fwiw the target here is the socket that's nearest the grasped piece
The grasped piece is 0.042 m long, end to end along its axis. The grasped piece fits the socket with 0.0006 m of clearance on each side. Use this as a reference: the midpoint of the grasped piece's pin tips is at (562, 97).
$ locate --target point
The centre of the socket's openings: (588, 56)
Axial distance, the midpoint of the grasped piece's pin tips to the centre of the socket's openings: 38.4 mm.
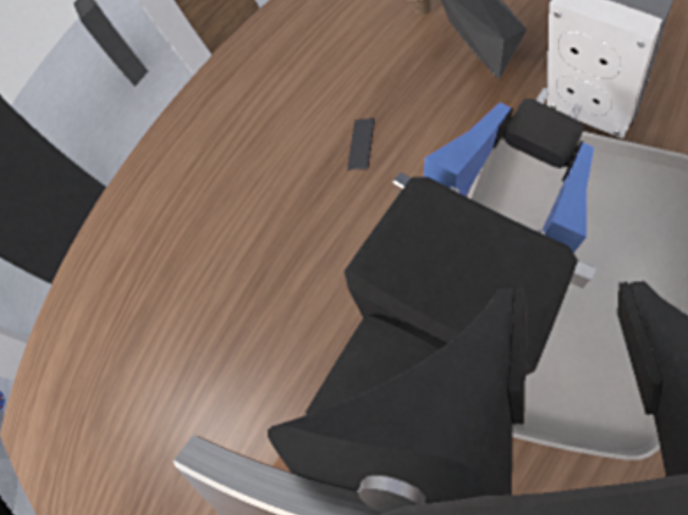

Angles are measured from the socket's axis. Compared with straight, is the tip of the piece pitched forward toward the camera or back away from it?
The tip is pitched back away from the camera.
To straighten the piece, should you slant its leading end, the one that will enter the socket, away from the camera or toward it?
toward
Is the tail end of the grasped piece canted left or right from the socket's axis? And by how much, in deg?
2° right
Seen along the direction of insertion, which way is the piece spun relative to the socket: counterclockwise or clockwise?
It's spun clockwise.
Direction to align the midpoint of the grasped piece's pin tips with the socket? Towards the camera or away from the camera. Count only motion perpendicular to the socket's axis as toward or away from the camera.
Away
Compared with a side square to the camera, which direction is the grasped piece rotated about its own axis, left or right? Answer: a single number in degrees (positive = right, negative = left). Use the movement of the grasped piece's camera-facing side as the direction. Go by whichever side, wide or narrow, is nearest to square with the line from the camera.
-4
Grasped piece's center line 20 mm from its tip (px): (549, 121)
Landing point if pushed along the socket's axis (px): (590, 51)
